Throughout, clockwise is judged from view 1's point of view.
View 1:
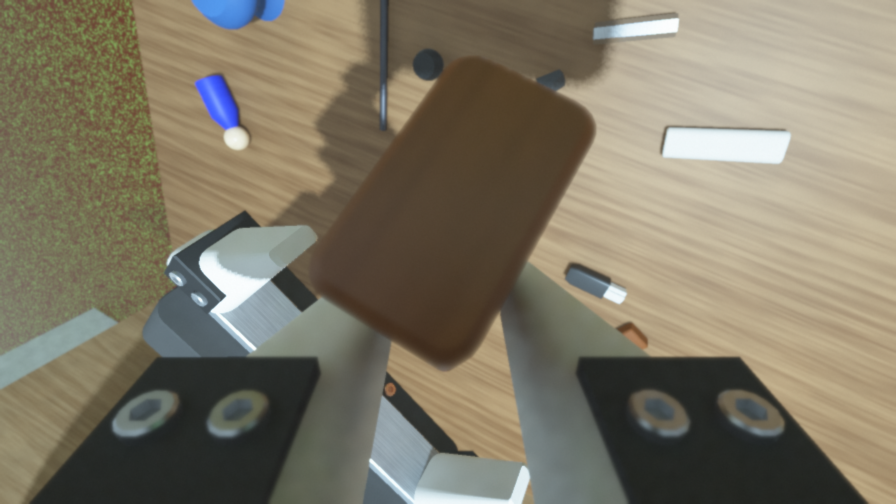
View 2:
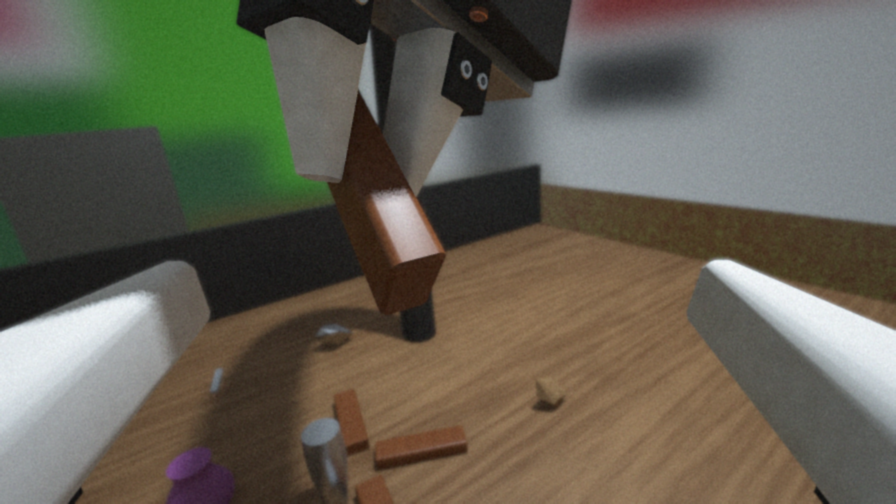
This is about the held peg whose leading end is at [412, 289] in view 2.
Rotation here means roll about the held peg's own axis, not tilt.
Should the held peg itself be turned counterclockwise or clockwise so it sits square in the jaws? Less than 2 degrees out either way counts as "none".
counterclockwise
